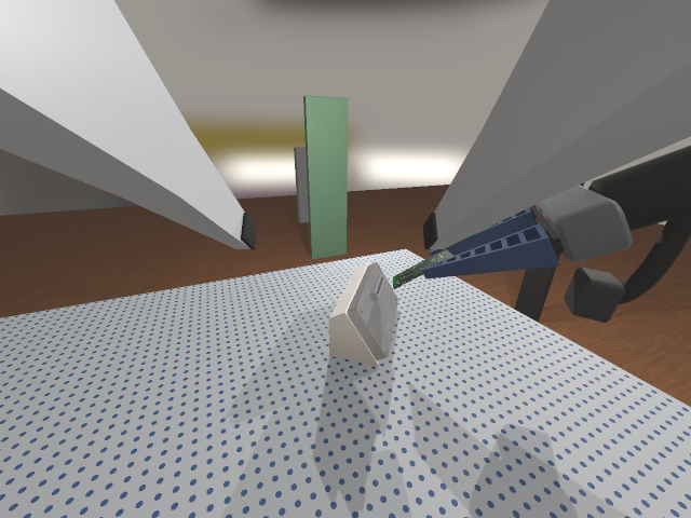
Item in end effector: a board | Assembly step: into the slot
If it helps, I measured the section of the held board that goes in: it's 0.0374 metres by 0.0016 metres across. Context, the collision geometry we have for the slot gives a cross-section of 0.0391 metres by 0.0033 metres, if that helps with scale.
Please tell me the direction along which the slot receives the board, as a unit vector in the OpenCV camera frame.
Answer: [-0.83, 0.40, 0.40]
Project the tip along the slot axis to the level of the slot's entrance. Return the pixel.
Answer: (382, 287)
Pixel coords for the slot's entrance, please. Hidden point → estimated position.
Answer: (380, 285)
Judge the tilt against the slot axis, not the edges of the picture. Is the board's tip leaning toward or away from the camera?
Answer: It's leaning toward the camera.
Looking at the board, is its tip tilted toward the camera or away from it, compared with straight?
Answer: toward
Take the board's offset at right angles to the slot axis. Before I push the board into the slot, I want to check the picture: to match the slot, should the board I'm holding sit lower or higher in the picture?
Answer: higher
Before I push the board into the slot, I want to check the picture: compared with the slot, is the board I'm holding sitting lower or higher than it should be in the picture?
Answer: lower
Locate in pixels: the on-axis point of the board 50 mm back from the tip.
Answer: (437, 259)
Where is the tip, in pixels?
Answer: (393, 282)
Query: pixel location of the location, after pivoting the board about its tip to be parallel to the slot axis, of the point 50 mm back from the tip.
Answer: (439, 264)
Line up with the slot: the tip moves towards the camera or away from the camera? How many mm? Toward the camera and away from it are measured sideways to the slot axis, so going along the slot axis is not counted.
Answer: Hard to tell from this view: probably between 13 mm towards and 1 mm away. A closer look or another angle would help.
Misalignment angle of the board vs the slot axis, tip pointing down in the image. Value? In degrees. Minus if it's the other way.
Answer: 6
